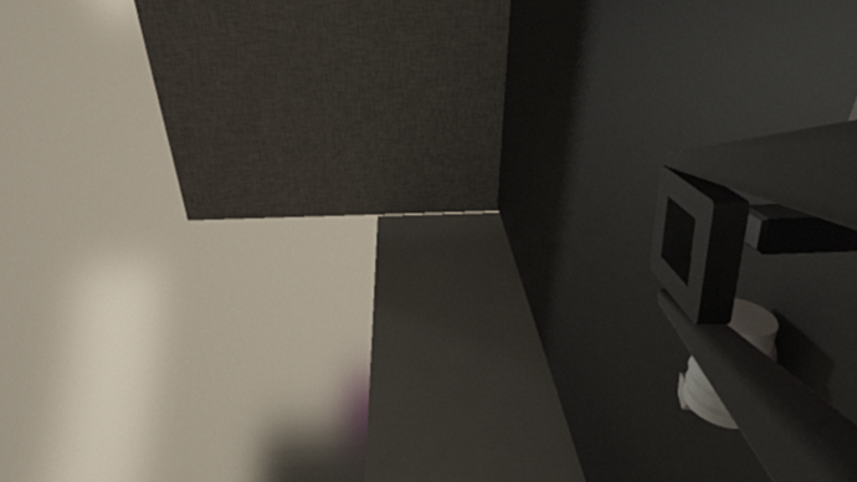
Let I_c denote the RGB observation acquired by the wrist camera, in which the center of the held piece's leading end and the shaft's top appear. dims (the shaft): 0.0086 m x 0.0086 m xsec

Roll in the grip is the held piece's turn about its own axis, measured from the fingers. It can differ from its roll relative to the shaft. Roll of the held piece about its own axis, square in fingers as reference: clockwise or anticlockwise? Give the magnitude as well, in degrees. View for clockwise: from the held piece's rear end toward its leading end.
Clockwise, 8°
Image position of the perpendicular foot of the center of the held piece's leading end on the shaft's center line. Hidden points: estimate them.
[697, 231]
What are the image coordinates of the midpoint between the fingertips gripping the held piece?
[672, 228]
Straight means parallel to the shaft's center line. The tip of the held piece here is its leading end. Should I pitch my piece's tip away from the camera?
Yes.
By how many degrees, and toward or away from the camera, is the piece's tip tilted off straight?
4 degrees, toward the camera.
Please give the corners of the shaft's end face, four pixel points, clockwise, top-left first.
[743, 210], [761, 221], [756, 249], [738, 237]
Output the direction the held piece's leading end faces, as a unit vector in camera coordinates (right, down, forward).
[1.00, -0.01, -0.02]
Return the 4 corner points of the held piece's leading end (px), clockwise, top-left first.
[691, 163], [751, 201], [731, 326], [677, 267]
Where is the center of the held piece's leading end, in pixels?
[709, 239]
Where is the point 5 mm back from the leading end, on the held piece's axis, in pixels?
[686, 239]
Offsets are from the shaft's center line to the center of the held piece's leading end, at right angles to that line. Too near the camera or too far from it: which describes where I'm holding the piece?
Too near the camera.
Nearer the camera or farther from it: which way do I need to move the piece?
Farther from it.
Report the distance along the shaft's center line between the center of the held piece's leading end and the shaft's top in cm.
1.21 cm
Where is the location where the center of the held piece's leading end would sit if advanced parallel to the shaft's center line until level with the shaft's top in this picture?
[764, 237]
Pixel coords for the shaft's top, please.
[749, 229]
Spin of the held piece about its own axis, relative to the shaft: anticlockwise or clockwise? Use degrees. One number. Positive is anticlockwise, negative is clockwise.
+1
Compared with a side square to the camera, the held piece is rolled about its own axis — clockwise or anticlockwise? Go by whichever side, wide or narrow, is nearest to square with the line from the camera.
Clockwise
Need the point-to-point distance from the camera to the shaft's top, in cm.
14.4 cm
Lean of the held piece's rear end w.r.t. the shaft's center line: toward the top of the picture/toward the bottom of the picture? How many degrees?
Up, 2°
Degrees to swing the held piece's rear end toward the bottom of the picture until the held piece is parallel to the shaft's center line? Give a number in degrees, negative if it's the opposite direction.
+2
